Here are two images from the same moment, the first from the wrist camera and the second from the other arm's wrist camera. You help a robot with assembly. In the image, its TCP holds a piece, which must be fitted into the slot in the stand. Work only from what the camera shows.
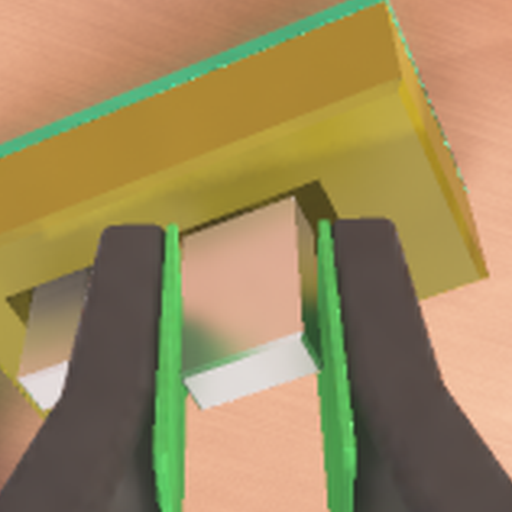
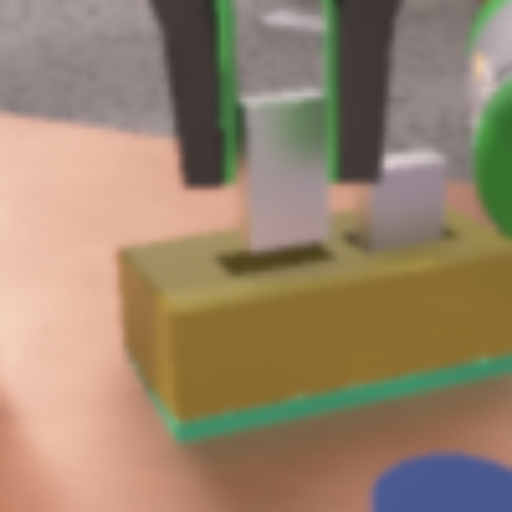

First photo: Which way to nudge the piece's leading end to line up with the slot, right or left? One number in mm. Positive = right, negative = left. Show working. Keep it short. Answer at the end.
Leading end at [248, 232], slot at [263, 239]
Gap along the axis ≈ 4.5 mm
Pushed straight in, it lands at [247, 212]
Its miss has a component of 14.9 px left
Scale that way ≈ 7.56 px/mm
Offset = 14.9 / 7.56 = 2.0 mm
Final answer: 2.0
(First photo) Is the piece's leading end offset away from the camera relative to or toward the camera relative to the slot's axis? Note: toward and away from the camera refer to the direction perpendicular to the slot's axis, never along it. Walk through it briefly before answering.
The first photo: leading end at [248, 232], slot at [263, 239]
The second photo: leading end at [284, 242], slot at [274, 257]
Let g be the gap along the axis, d the offset away from the first photo's camera, and s the offset to the right in the first photo
s ≈ -2.0 mm
In the first photo it looks -0.9 mm out along the axis: 0.6 g + 0.8 d + 0.01 s = -0.9
In the second photo it looks 2.6 mm out along the axis: 0.94 g + 0.35 d + 0.01 s = 2.6
Solving: g = 4.4 mm, d = -4.4 mm
Final answer: Toward
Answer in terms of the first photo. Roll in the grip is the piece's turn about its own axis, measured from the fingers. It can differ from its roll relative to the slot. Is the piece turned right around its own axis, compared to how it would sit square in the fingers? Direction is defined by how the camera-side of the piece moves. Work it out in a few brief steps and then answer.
Across its leading end, its midline runs from [198, 251] to [299, 213]
Square in the fingers, that would run from [193, 233] to [303, 231]
So it's rolled about 23° left
Final answer: No
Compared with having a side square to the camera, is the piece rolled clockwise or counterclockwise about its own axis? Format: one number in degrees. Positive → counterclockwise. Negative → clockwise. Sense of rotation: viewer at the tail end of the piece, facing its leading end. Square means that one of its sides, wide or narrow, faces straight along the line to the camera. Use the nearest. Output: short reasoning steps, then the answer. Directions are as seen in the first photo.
Across its leading end, its midline runs from [198, 251] to [299, 213]
Square to the camera, that would run from [192, 233] to [303, 231]
So it's rolled about 24° counterclockwise
Final answer: 24
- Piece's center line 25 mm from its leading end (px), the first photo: [250, 363]
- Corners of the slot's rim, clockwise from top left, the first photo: [173, 233], [318, 179], [352, 244], [212, 295]
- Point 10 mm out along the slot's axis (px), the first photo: [265, 286]
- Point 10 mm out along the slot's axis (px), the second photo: [272, 206]
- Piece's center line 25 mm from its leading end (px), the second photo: [281, 108]
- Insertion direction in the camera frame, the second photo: [0.05, 0.94, 0.35]
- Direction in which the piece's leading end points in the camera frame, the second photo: [0.04, 0.93, 0.35]
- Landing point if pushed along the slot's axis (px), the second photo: [284, 265]
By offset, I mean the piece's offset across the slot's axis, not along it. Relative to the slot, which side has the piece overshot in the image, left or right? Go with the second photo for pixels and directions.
Right
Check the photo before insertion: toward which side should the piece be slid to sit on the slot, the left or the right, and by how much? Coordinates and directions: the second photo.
The left, 1.9 mm
